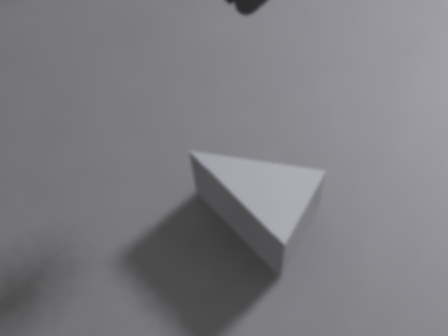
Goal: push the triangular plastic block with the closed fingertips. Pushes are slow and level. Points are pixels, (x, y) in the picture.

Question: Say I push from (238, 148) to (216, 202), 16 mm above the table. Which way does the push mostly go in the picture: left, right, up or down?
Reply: down

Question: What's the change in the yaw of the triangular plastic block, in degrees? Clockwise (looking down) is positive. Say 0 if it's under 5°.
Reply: -44
